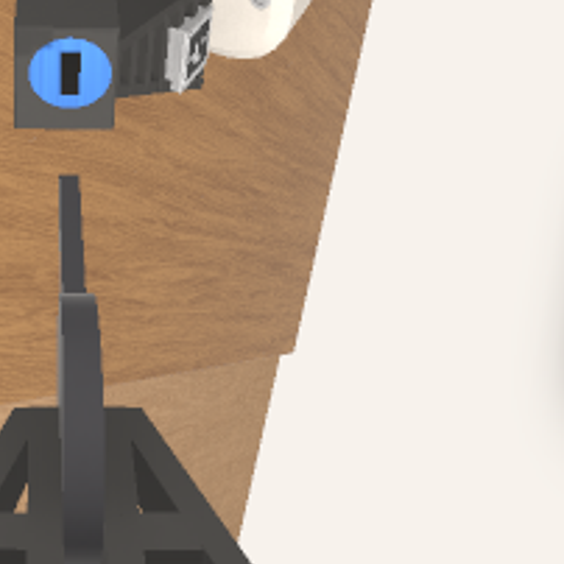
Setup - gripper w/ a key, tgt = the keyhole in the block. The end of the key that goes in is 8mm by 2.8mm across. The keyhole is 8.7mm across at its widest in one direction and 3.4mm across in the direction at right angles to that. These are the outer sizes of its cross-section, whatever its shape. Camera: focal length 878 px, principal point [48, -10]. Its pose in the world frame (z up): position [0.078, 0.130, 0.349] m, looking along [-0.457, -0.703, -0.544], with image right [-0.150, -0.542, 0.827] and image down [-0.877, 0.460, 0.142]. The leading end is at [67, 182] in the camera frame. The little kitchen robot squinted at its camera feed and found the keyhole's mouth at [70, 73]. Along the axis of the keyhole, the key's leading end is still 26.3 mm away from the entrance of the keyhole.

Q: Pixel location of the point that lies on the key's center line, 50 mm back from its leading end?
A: [81, 536]
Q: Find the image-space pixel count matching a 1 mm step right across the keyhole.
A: 5.9
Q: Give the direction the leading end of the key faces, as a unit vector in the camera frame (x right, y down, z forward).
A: [-0.01, -0.47, 0.88]
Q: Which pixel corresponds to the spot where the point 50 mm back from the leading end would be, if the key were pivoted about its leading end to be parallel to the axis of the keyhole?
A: [72, 533]
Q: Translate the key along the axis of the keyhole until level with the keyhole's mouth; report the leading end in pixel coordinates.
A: [66, 80]
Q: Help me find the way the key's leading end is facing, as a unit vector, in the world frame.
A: [0.01, -0.83, -0.55]
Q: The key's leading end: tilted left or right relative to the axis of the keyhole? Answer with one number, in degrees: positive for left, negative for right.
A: 1
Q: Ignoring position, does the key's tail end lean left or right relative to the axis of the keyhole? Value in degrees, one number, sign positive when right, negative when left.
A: 1
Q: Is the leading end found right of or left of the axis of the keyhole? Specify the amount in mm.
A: left, 1 mm
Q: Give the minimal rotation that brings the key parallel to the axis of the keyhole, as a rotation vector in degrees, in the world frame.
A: [-1, 0, 0]
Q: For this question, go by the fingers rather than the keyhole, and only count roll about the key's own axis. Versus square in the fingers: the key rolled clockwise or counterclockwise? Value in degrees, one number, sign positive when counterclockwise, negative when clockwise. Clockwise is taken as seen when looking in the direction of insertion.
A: 0
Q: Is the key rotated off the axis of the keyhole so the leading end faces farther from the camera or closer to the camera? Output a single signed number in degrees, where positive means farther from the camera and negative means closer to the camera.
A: 0
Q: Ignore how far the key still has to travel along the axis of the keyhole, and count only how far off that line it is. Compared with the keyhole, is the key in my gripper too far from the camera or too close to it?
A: It's too far from the camera.
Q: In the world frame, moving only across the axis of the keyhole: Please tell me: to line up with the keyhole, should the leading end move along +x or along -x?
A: +x
